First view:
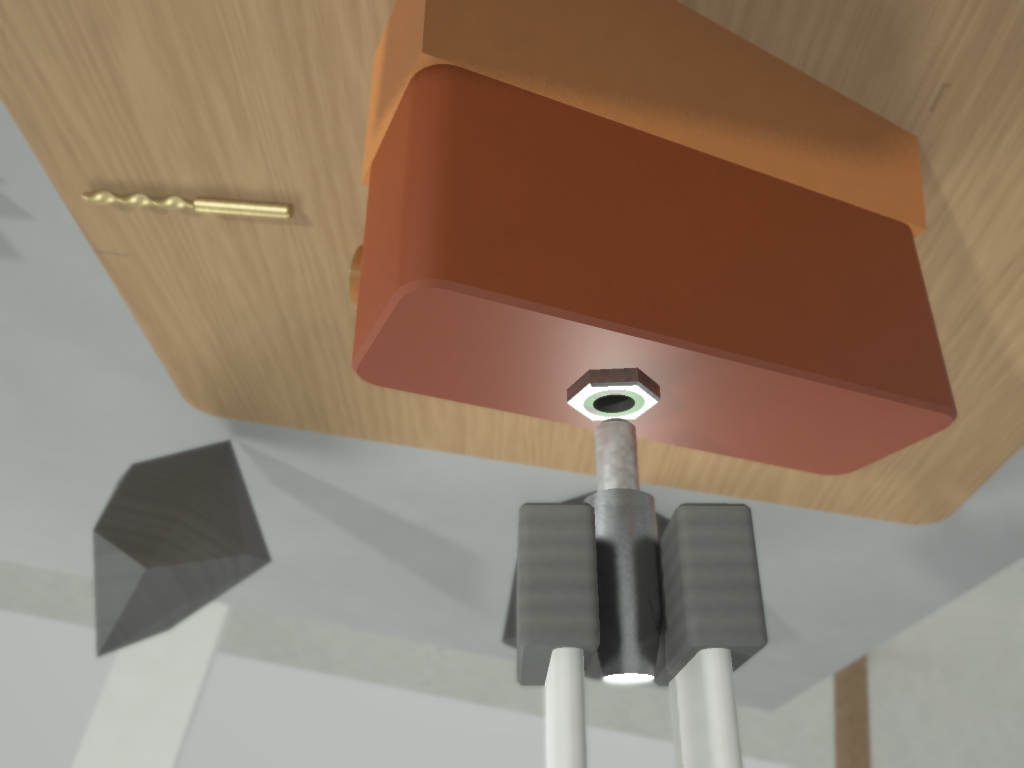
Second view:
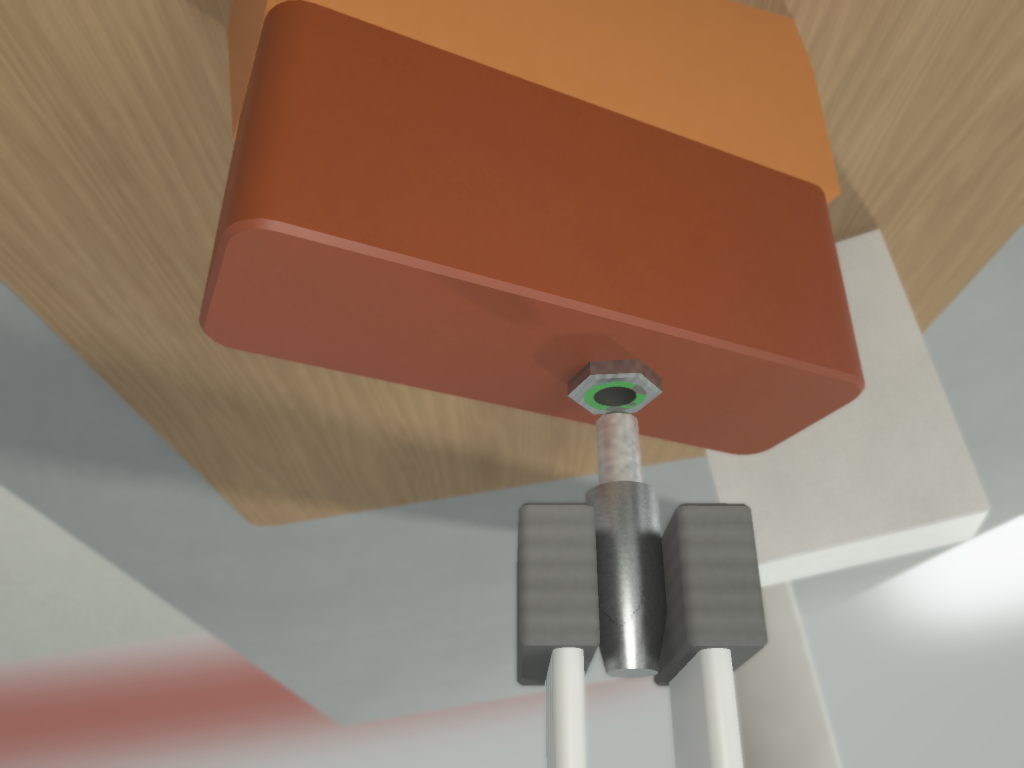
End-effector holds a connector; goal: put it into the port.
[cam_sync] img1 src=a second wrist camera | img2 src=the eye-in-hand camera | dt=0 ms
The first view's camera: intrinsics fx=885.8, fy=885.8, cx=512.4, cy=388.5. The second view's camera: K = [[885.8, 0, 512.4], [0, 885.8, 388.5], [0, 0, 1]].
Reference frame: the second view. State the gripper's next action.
It's lined up and straight, so push it straight in.
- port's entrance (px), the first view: x=613, y=403
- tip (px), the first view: x=614, y=423
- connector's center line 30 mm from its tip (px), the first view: x=627, y=653
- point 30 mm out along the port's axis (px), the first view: x=626, y=627
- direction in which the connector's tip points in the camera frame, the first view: [0.00, -0.89, 0.46]
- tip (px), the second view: x=616, y=416
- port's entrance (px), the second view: x=615, y=396
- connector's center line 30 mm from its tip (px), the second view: x=630, y=648
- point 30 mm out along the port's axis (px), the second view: x=628, y=621
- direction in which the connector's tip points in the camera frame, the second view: [0.00, -0.88, 0.48]
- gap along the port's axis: 3 mm
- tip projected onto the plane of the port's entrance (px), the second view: x=615, y=396
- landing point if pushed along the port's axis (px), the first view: x=613, y=403
